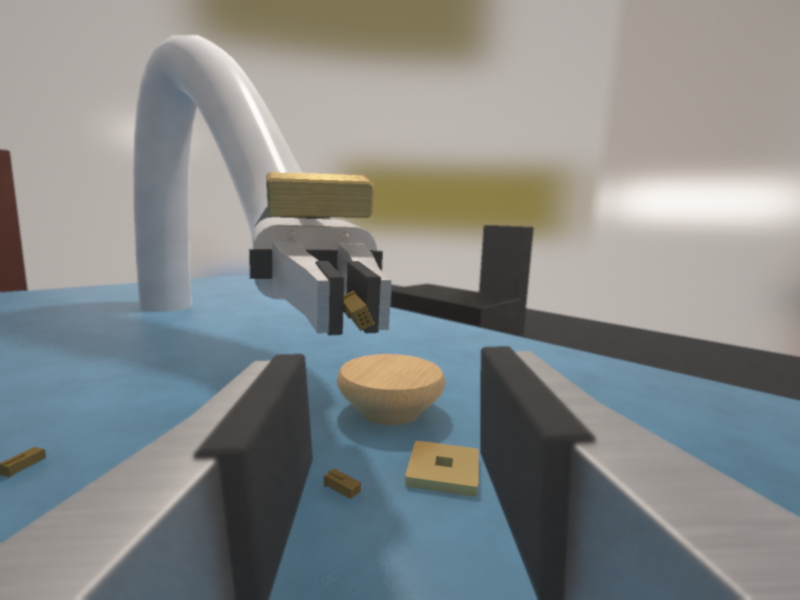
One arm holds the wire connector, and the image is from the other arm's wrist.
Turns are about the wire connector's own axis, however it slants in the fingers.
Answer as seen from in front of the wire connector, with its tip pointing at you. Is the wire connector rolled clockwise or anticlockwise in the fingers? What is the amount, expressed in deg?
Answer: anticlockwise, 25.2°

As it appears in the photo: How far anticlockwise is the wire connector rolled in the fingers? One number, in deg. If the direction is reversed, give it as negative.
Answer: 25.2
